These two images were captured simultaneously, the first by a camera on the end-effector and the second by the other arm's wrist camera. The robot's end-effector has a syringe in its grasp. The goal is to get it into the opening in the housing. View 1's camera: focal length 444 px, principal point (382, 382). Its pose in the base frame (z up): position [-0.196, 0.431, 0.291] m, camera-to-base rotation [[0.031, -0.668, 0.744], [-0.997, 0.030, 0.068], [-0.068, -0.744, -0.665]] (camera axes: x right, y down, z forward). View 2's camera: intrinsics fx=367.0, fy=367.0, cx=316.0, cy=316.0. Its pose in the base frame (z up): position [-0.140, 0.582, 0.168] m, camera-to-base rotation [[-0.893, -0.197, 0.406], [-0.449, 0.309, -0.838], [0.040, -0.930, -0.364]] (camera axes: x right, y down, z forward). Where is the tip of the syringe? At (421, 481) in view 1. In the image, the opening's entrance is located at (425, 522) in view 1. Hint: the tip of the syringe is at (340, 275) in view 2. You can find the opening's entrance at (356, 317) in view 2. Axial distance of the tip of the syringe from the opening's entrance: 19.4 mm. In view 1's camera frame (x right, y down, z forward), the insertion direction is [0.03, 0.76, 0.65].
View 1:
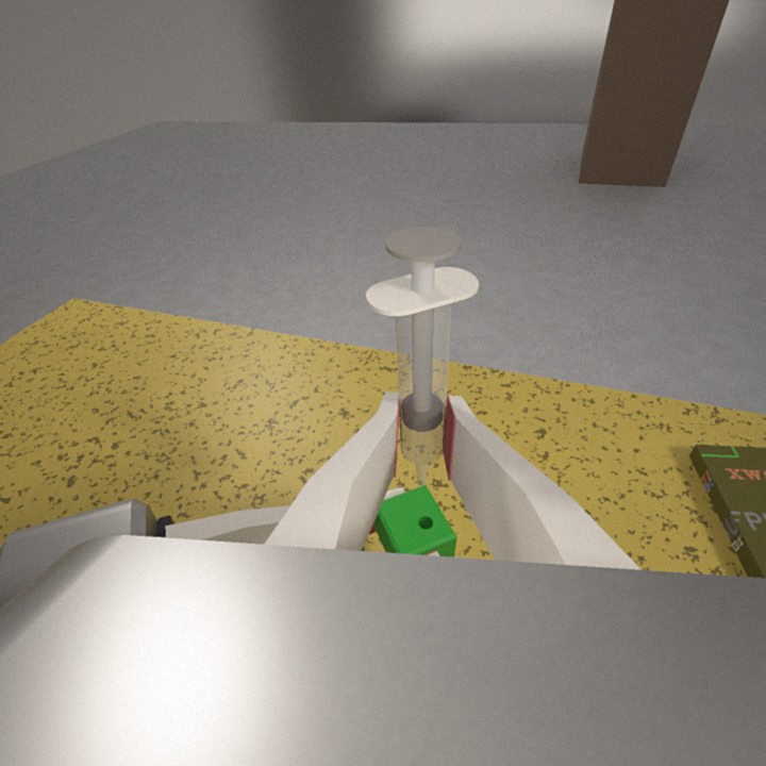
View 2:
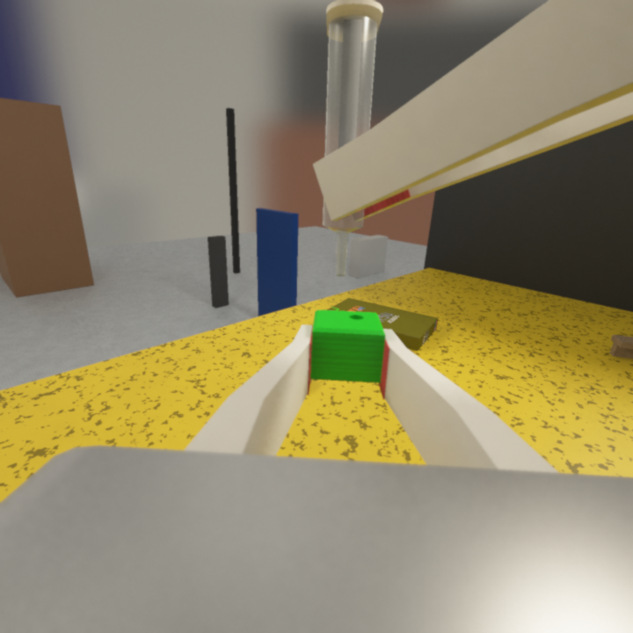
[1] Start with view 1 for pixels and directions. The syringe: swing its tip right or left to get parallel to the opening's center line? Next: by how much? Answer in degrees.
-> Left, 1.5°
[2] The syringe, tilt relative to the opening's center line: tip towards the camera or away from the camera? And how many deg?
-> 0.0°
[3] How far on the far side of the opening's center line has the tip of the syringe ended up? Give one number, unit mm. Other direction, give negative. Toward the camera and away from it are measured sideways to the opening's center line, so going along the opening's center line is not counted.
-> 8.5
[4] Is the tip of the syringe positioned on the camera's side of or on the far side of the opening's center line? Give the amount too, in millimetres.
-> Far side, 8.5 mm
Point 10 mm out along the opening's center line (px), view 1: (426, 510)
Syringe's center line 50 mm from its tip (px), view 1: (422, 400)
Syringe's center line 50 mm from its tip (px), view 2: (346, 158)
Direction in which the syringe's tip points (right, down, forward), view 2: [-0.03, 0.94, 0.34]
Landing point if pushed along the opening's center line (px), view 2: (337, 315)
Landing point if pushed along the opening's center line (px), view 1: (420, 506)
